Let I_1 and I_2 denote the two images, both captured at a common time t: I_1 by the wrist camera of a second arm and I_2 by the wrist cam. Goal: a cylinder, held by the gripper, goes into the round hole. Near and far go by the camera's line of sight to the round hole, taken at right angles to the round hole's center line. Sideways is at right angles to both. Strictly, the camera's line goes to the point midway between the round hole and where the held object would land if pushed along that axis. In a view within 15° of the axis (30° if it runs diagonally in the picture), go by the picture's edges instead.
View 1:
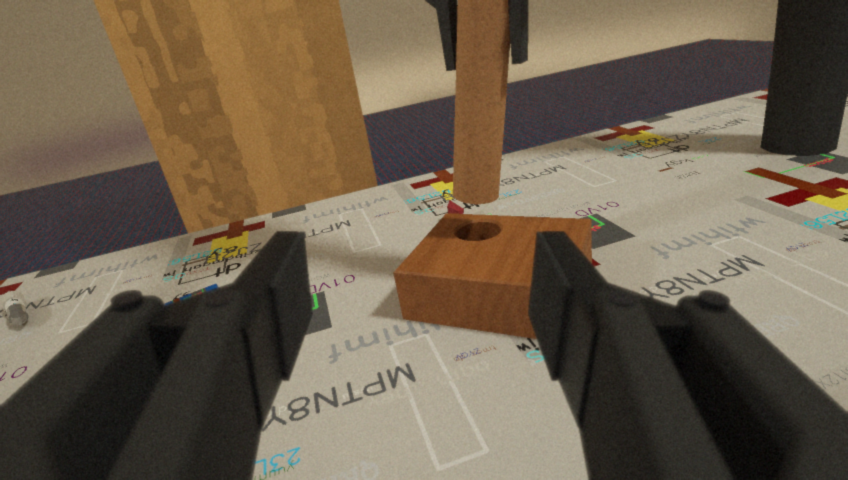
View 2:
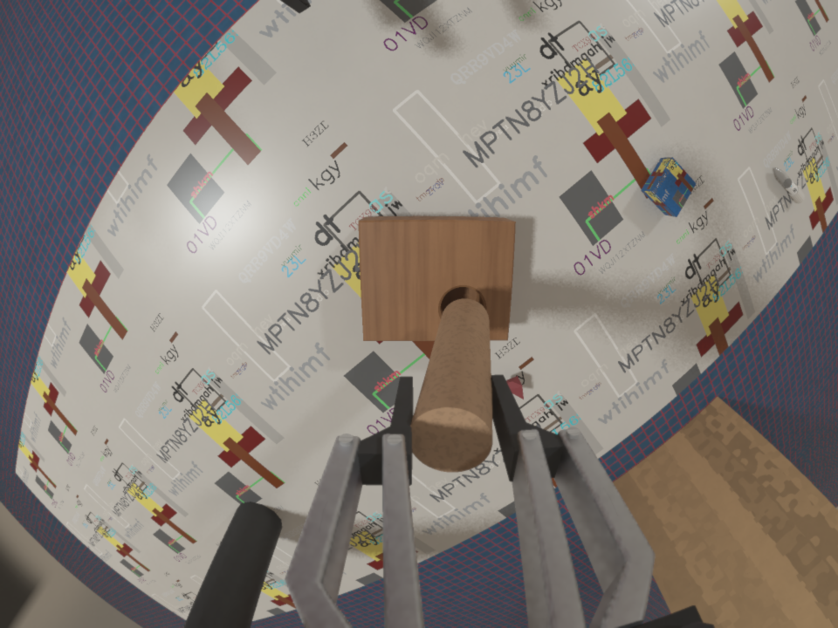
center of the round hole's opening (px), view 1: (478, 229)
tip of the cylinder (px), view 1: (475, 194)
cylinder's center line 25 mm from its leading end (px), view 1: (477, 156)
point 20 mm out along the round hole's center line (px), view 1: (474, 200)
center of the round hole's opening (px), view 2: (462, 308)
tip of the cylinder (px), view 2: (465, 321)
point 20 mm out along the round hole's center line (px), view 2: (466, 318)
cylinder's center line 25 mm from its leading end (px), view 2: (463, 338)
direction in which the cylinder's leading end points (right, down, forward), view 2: [0.15, -0.34, 0.93]
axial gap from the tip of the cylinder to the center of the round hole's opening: 0.0241 m
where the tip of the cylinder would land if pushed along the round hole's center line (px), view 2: (460, 309)
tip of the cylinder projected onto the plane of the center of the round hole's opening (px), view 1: (479, 229)

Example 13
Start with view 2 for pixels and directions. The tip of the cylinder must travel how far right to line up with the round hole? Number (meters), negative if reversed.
0.0010

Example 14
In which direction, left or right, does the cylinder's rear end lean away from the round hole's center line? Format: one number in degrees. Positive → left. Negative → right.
9
